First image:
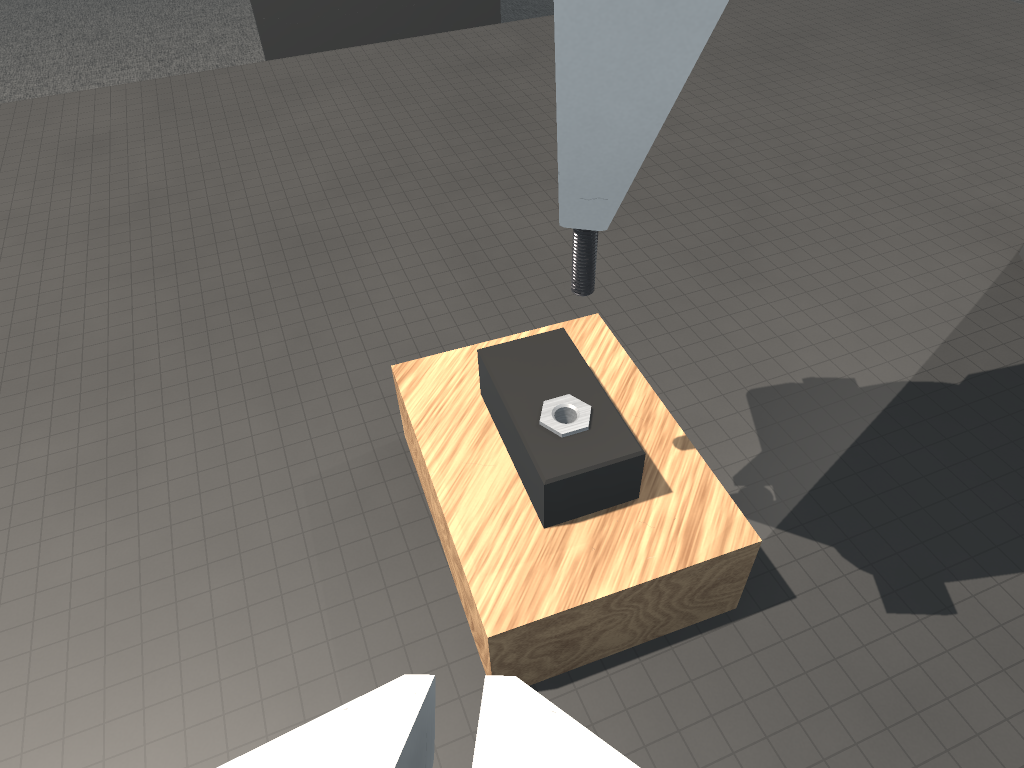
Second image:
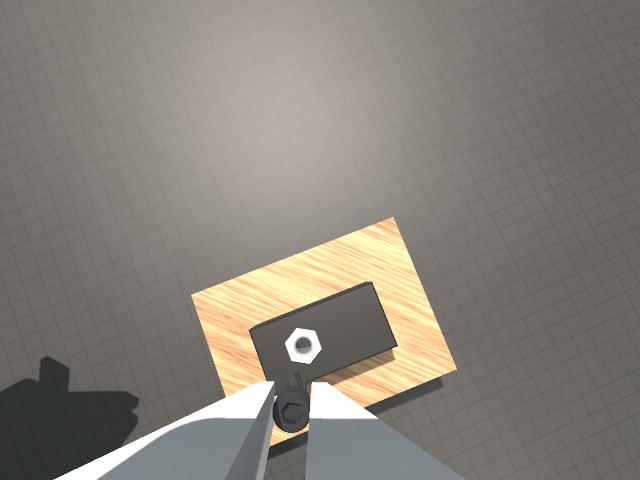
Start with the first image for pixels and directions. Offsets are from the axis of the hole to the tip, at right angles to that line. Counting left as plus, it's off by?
-3.0 mm
